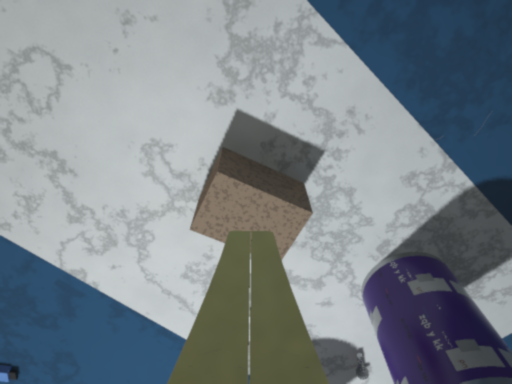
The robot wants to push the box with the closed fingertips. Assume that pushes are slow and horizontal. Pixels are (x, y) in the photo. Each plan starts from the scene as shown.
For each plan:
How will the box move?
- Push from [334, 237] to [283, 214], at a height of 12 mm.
It slides along with almost no turn.
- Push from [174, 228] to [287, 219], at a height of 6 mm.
It slides, and turns counterclockwise by about 25° (seen from above).
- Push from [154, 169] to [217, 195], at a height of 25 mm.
It slides along with almost no turn.
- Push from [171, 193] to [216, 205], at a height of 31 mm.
It slides along with almost no turn.
